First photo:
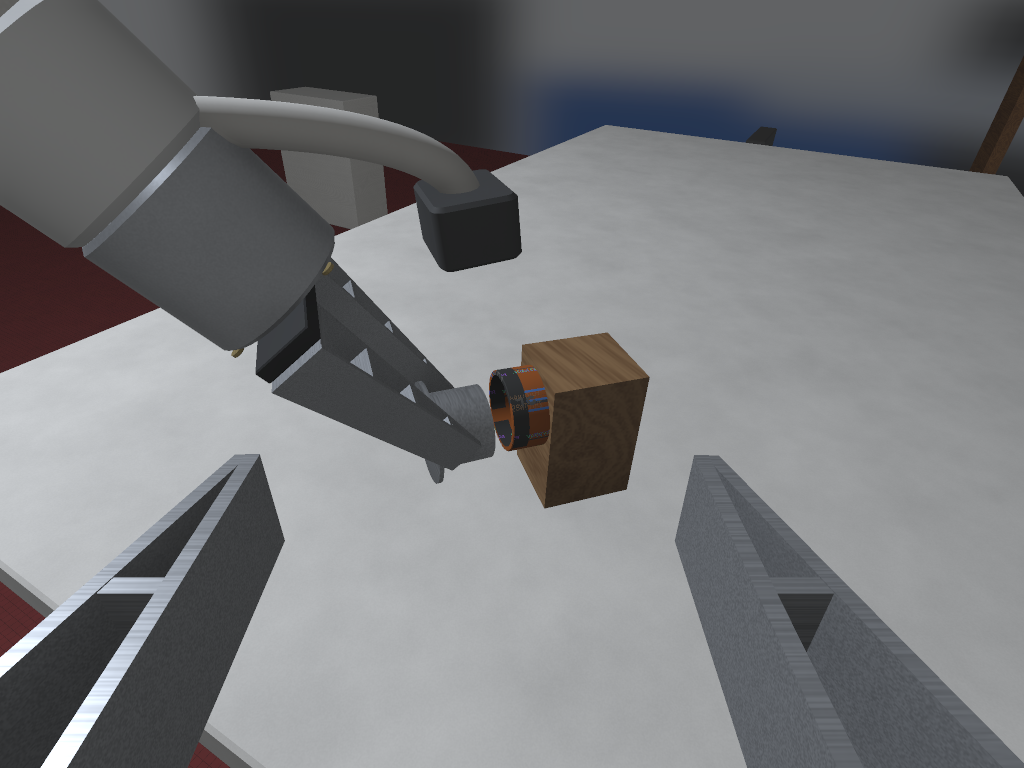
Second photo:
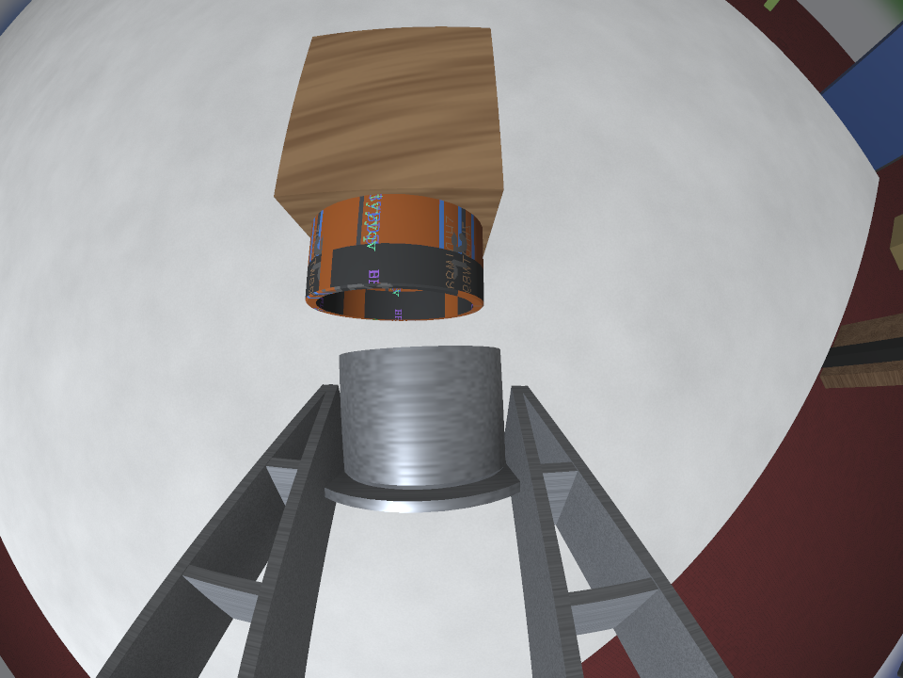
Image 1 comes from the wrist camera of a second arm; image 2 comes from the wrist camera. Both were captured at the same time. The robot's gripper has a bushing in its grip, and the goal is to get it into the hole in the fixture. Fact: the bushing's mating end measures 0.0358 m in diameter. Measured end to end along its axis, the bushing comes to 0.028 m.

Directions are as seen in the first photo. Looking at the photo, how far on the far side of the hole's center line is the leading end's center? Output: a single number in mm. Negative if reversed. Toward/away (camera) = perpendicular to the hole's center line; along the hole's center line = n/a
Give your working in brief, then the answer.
The first photo: leading end at [482, 420], hole at [500, 410]
The second photo: leading end at [419, 354], hole at [394, 307]
Let g be the gap along the axis, d the offset away from the first photo's camera, and s the offset downward in the first photo
s ≈ 3.2 mm
In the first photo it looks 9.1 mm out along the axis: 0.97 g + 0.25 d = 9.1
In the second photo it looks 5.8 mm across the axis (right is positive): -0.69 d + 0.73 s = 5.8
Solving: g = 10.7 mm, d = -5.0 mm
=> -5.0
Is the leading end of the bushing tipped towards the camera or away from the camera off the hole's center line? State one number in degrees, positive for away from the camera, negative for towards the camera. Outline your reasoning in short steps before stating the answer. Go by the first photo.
If it were straight, the bushing would be seen about 77° from end-on
It's seen about 75° from end-on
Its tail end leans 77 - 75 = 2° towards the camera, so its leading end points away from the camera
=> 2
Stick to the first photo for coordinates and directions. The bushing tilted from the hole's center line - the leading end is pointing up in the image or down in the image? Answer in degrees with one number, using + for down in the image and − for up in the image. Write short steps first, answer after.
Leading end at [482, 420]
10 mm back along its center line: [462, 424]
If it were straight, that would be at [462, 424]
The difference has a component of 0.6 px down in the image
At about 2.1 px/mm, that's 0.6 / 2.1 = 0.3 mm
Its tail end leans asin(0.3 / 10) = 2° that way, so its leading end points up in the image
=> -2
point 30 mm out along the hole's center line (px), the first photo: [440, 421]
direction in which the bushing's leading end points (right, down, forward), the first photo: [0.93, -0.18, 0.32]
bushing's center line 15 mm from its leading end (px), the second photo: [422, 421]
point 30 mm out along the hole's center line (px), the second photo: [393, 439]
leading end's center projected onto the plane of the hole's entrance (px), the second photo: [420, 306]
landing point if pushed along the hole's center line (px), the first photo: [504, 416]
